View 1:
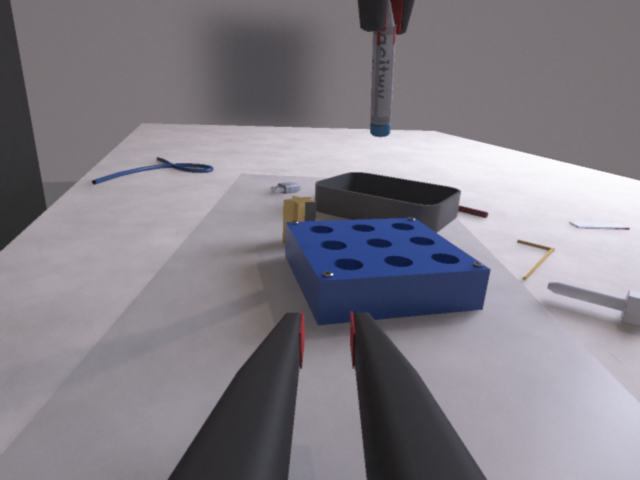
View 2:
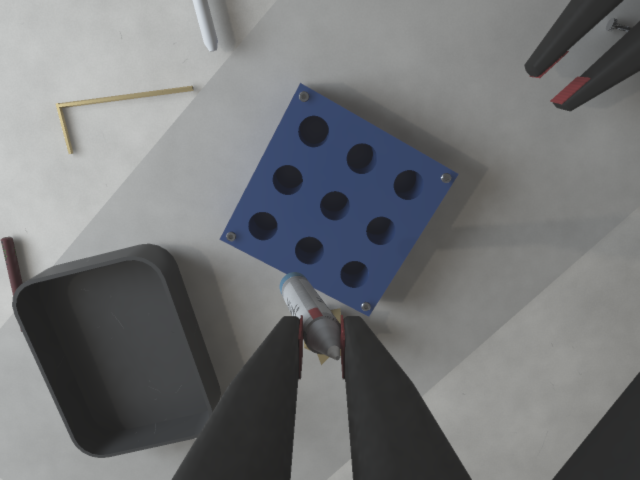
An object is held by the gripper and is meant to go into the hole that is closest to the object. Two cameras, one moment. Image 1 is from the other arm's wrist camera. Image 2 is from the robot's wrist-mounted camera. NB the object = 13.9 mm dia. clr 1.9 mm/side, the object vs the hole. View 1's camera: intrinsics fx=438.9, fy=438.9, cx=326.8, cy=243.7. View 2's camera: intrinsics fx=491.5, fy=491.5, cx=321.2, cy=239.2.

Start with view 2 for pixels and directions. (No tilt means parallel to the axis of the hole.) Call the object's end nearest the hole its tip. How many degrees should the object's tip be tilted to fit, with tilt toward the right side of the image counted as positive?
11°

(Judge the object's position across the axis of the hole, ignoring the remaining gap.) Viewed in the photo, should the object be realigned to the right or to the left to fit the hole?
Right

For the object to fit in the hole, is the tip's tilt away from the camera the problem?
Yes

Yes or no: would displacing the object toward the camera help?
No
